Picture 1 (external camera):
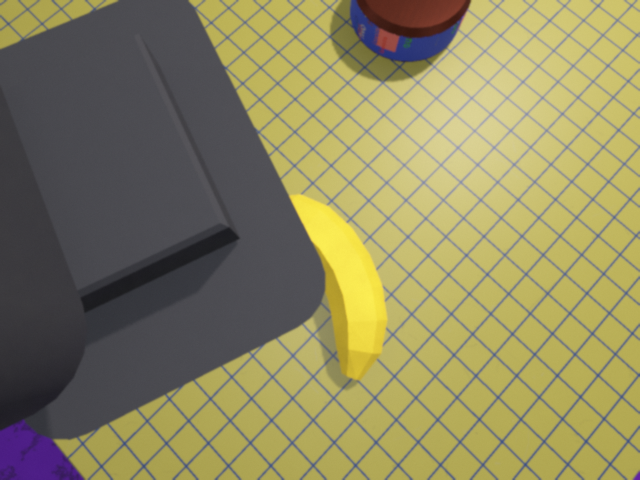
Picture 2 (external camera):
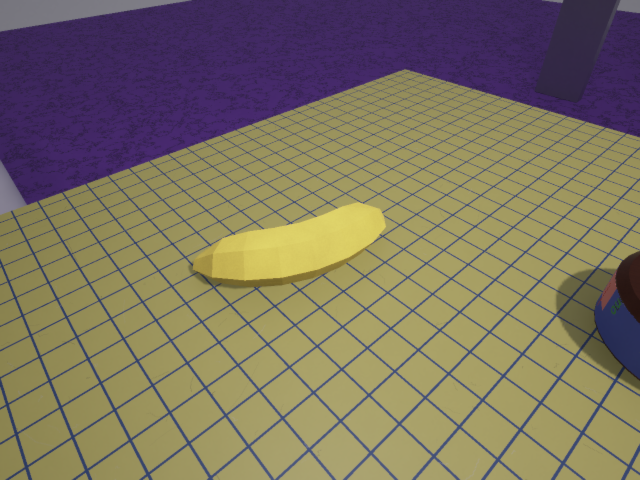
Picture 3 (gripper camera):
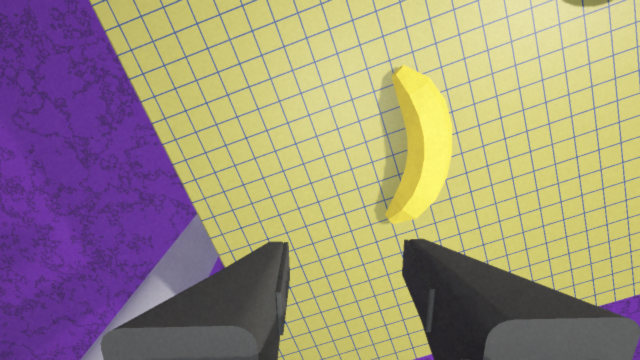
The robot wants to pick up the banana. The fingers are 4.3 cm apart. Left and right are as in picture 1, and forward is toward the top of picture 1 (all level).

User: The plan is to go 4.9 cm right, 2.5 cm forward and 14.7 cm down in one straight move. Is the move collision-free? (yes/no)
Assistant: no
